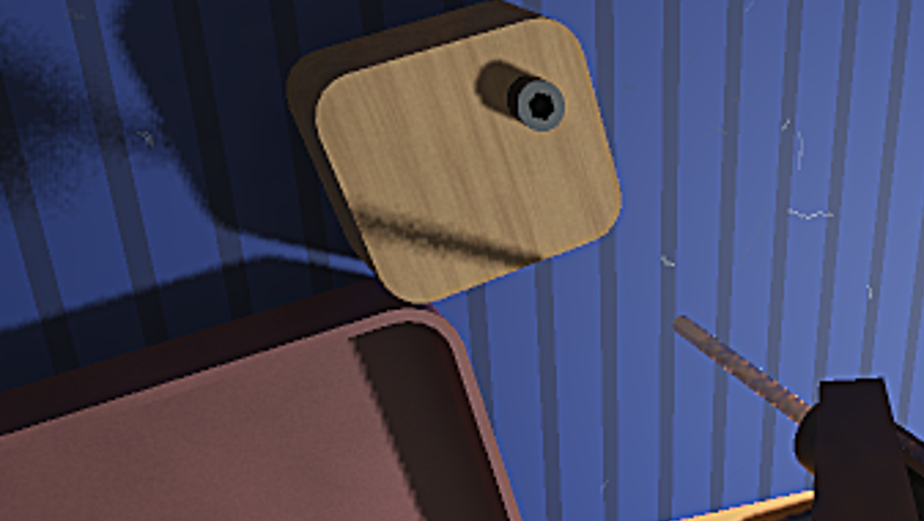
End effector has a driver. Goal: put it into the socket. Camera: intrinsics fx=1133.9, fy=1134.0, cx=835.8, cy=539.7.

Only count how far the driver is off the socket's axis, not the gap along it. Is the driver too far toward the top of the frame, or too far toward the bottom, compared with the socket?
Too far toward the bottom
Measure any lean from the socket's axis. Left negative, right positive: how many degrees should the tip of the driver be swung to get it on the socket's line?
3°
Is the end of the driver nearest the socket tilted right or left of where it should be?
left
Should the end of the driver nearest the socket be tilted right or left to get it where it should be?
right
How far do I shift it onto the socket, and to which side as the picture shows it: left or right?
17 mm to the left
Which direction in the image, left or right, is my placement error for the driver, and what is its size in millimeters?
Right, 17 mm
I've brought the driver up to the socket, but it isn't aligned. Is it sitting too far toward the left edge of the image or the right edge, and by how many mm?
The right edge, 17 mm
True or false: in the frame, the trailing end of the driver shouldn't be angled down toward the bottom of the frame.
True
